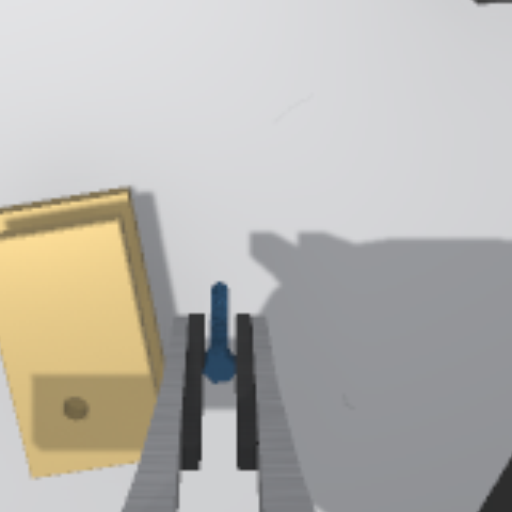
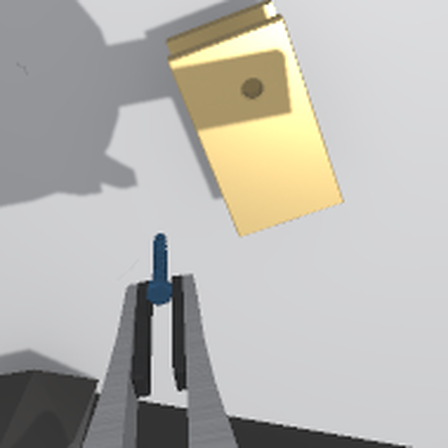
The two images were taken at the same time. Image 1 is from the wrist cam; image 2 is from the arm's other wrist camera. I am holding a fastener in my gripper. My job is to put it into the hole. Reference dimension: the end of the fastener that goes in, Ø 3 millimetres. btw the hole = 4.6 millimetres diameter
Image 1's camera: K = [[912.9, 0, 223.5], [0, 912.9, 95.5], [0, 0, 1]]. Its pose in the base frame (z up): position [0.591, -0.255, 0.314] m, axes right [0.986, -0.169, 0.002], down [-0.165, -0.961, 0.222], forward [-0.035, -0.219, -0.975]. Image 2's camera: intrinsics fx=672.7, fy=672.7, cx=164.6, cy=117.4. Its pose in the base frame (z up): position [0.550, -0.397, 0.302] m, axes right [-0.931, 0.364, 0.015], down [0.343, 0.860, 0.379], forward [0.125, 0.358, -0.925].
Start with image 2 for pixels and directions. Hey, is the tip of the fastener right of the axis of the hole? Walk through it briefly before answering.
Leading end at [160, 238], hole at [252, 89]
Gap along the axis ≈ 8.4 mm
Pushed straight in, it lands at [160, 219]
Its miss has a component of 112.2 px left
Scale that way ≈ 4.38 px/mm
Offset = 112.2 / 4.38 = 25.6 mm
So: no
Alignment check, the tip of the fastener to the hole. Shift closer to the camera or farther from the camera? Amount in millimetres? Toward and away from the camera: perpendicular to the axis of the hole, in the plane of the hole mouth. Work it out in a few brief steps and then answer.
Image 2: leading end at [160, 238], hole at [252, 89]
Image 1: leading end at [219, 289], hole at [75, 410]
Let g be the gap along the axis, d the offset away from image 2's camera, and s the offset to the right in image 2
s ≈ -25.6 mm
In image 2 it looks 23.6 mm out along the axis: 0.37 g + 0.9 d + 0.22 s = 23.6
In image 1 it looks -24.1 mm out along the axis: 0.54 g - 0.82 d + 0.2 s = -24.1
Solving: g = 8.7 mm, d = 28.9 mm
So: 28.9 mm closer
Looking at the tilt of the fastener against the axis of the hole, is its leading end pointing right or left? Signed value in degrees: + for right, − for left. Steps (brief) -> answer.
Leading end at [160, 238]
20 mm back along its center line: [159, 286]
If it were straight, that would be at [161, 293]
The difference has a component of 0.1 px left
At about 5.03 px/mm, that's 0.1 / 5.03 = 0.0 mm
Its tail end leans asin(0.0 / 20) = 0° that way
So: 0
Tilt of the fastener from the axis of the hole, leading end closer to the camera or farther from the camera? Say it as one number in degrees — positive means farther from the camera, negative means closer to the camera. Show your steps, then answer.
If it were straight, the fastener would be seen about 32° from end-on
It's seen about 28° from end-on
Its tail end leans 32 - 28 = 4° closer to the camera, so its leading end points farther from the camera
So: 4
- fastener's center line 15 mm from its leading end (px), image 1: [219, 338]
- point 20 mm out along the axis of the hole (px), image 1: [55, 478]
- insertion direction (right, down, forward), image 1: [0.00, -0.22, 0.98]
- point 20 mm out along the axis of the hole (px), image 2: [267, 124]
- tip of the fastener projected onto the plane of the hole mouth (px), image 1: [219, 269]
